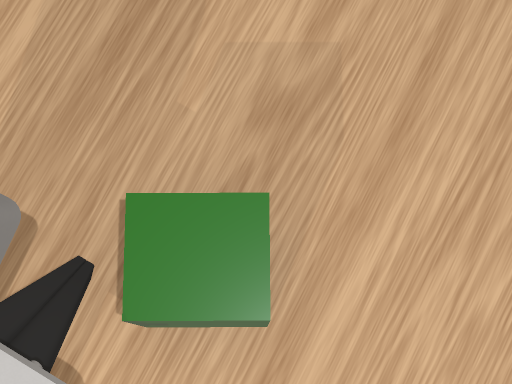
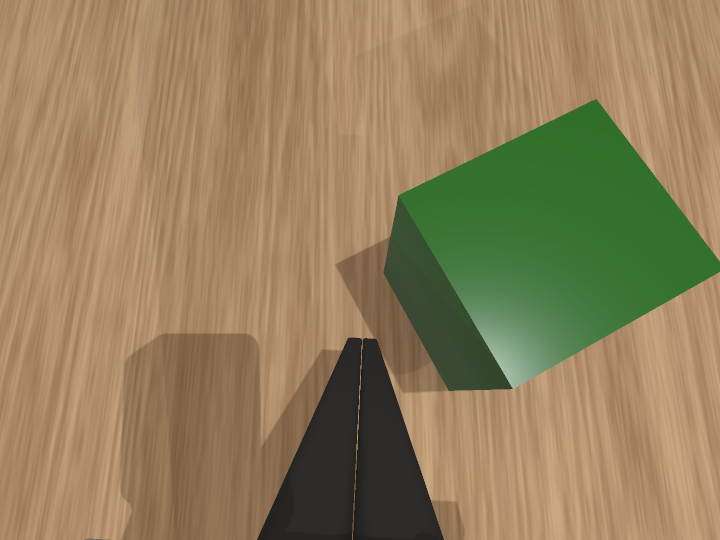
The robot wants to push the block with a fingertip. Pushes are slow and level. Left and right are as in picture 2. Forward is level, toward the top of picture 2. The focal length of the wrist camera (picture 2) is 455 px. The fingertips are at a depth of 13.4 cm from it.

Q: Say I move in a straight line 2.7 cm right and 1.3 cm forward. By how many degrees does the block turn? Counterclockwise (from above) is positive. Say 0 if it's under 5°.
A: 0

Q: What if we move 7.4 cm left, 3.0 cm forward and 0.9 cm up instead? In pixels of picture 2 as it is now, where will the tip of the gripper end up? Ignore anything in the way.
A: (108, 241)
